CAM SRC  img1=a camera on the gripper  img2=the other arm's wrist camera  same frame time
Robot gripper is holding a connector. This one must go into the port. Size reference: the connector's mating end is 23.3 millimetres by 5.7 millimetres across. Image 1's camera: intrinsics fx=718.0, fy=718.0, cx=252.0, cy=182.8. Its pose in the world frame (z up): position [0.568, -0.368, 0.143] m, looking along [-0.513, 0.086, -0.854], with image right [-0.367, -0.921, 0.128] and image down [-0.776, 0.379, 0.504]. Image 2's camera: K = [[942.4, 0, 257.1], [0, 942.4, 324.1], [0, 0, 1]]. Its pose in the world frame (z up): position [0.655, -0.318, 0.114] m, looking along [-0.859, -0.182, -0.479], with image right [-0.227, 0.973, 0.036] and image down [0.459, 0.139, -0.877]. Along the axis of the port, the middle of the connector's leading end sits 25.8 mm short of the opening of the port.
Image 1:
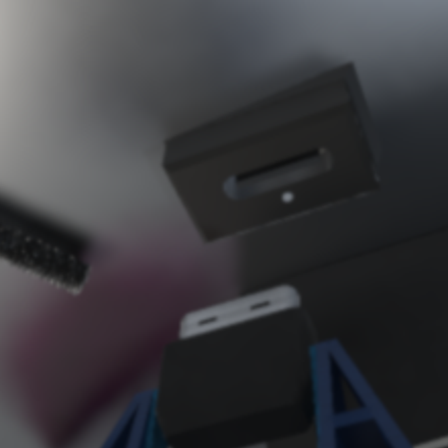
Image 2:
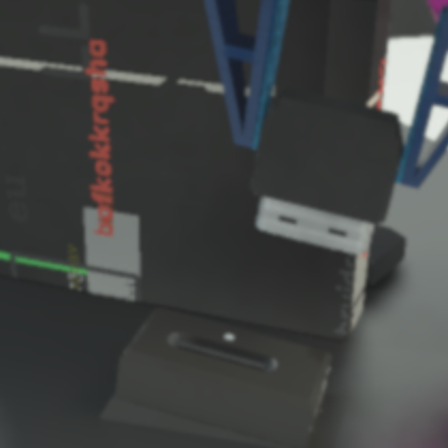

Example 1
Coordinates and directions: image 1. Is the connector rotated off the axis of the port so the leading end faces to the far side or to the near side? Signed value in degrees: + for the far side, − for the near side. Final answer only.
0

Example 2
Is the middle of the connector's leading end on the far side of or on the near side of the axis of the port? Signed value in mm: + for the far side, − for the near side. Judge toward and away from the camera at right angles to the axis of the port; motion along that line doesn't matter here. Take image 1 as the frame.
+14

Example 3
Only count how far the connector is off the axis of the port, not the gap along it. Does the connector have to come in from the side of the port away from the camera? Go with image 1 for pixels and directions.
Yes

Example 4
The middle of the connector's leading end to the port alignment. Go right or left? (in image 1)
right

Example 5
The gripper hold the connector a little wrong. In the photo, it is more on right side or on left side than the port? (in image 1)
Left side
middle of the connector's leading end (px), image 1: [239, 309]
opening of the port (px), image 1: [277, 174]
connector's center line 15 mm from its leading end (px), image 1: [238, 370]
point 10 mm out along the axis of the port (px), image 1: [279, 202]
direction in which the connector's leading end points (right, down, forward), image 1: [0.00, -0.55, 0.83]
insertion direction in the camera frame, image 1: [0.00, -0.55, 0.83]
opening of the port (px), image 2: [222, 351]
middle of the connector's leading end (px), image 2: [311, 237]
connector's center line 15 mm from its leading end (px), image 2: [326, 168]
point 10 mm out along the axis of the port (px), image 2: [229, 310]
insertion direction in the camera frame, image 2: [-0.17, 0.85, 0.50]
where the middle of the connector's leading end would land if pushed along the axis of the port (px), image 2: [287, 343]
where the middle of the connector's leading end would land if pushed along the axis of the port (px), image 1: [241, 227]

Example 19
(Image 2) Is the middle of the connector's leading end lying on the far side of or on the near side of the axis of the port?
far side

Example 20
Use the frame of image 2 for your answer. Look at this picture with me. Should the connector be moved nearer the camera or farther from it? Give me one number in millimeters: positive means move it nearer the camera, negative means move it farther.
+8 mm
